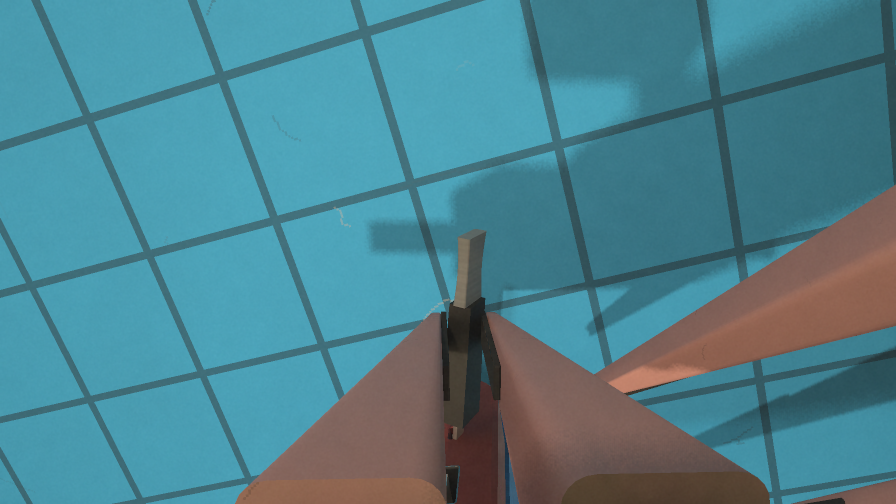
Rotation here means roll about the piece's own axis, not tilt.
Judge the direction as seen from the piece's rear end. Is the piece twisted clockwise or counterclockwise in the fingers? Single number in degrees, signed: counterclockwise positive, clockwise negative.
-28
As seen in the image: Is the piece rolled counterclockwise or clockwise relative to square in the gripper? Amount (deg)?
28° clockwise
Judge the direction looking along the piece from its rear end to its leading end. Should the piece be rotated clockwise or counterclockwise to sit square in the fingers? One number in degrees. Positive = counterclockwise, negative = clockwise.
28
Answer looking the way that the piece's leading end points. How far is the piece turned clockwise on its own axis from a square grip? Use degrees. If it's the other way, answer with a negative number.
28
